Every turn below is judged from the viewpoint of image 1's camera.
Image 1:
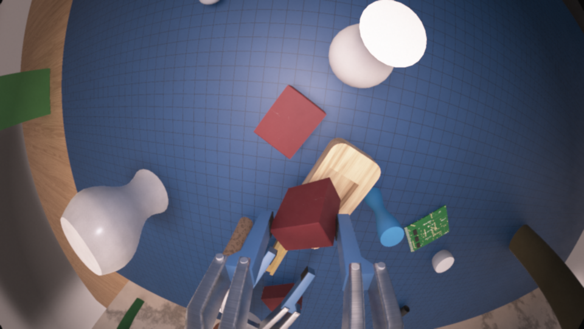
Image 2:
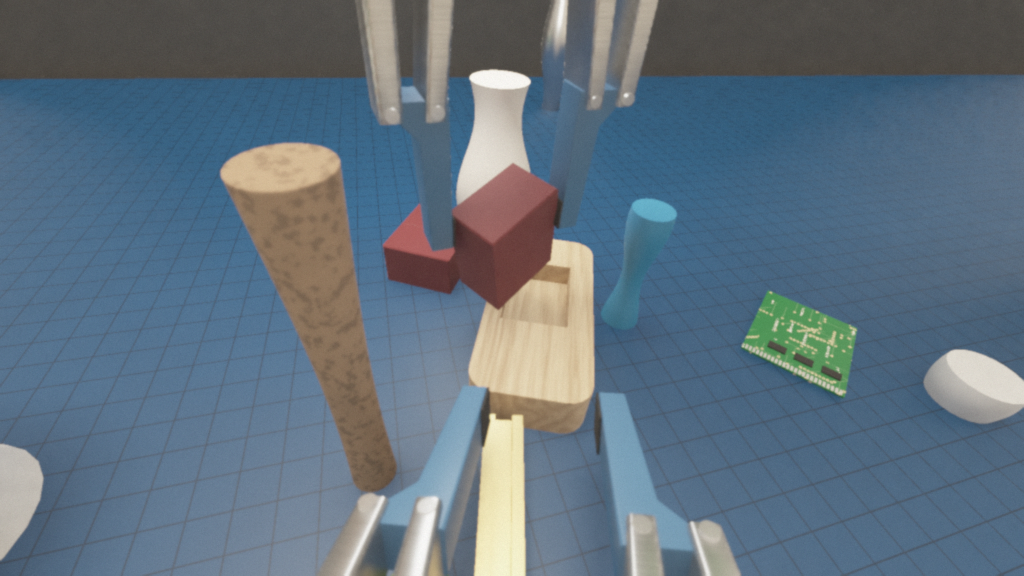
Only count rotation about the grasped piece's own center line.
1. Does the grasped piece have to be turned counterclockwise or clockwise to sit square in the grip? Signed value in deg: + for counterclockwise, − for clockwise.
-27
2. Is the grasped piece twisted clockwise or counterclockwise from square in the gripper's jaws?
Counterclockwise
